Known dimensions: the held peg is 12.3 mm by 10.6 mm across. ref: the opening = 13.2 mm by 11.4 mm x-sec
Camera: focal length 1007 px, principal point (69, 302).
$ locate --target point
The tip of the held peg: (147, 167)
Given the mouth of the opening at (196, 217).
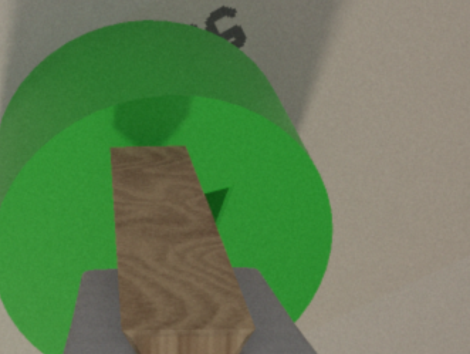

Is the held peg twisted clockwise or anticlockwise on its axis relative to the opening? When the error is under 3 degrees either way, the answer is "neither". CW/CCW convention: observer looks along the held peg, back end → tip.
clockwise
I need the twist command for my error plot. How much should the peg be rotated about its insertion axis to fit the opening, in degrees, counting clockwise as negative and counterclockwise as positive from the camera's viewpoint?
15°
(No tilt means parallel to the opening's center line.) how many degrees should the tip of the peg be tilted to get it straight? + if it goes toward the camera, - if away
+14°
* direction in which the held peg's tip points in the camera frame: [0.02, -0.36, 0.93]
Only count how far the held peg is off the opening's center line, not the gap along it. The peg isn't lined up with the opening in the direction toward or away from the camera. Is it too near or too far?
Too near
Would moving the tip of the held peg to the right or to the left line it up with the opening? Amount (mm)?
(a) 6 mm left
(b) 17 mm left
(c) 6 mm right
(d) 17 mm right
c
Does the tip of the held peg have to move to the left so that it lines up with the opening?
no
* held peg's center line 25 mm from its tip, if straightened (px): (167, 247)
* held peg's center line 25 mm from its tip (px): (156, 209)
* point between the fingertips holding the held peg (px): (169, 282)
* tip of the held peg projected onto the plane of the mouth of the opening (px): (145, 159)
